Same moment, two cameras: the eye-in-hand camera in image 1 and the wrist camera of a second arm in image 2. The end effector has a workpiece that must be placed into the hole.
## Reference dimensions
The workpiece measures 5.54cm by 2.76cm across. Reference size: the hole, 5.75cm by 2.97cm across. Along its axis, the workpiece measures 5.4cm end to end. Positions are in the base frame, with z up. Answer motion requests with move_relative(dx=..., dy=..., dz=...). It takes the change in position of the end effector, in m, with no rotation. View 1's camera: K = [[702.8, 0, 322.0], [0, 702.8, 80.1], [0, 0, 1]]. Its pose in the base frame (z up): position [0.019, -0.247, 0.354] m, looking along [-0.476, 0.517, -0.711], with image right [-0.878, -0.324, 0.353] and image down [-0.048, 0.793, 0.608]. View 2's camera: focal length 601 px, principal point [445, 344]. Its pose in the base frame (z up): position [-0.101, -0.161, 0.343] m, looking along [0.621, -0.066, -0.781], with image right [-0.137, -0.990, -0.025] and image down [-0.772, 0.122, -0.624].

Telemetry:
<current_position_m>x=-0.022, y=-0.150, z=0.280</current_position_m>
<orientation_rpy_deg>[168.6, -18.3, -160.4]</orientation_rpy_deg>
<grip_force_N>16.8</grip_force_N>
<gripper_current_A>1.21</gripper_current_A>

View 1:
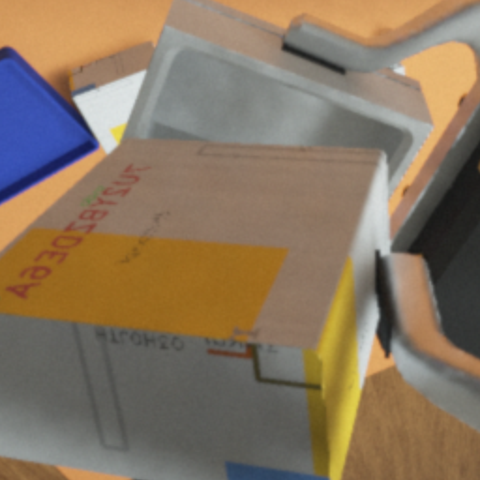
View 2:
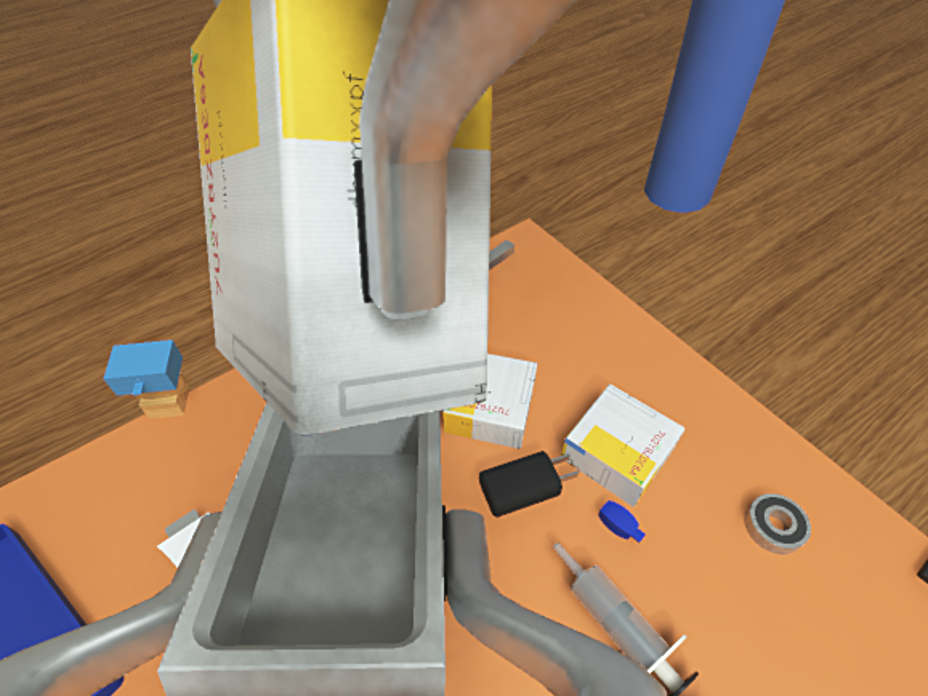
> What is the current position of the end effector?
x=-0.022, y=-0.150, z=0.280

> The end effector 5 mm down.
move_relative(dx=0.000, dy=0.000, dz=-0.005)
